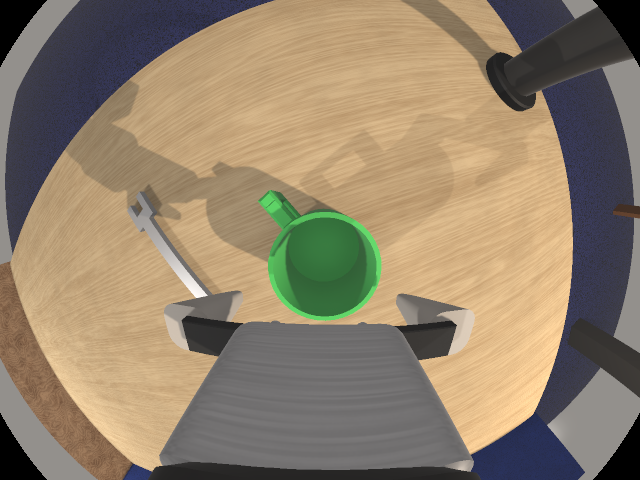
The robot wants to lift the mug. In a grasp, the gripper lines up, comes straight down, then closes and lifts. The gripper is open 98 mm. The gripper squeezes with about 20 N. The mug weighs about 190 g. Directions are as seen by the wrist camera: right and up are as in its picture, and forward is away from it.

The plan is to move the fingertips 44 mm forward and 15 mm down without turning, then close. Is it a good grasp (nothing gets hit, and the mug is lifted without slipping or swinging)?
No.

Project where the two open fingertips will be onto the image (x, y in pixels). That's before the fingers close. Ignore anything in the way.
(260, 301) and (377, 303)
